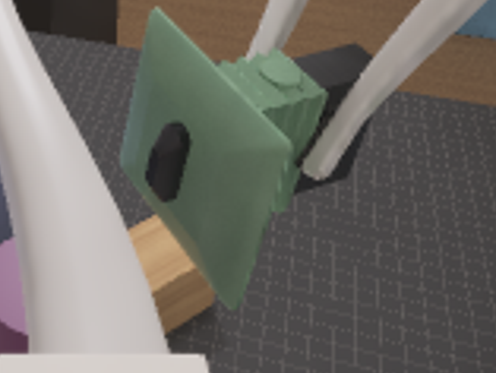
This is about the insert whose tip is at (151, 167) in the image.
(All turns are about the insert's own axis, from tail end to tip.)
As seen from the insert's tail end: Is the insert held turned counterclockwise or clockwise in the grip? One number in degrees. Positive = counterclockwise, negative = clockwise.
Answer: 7
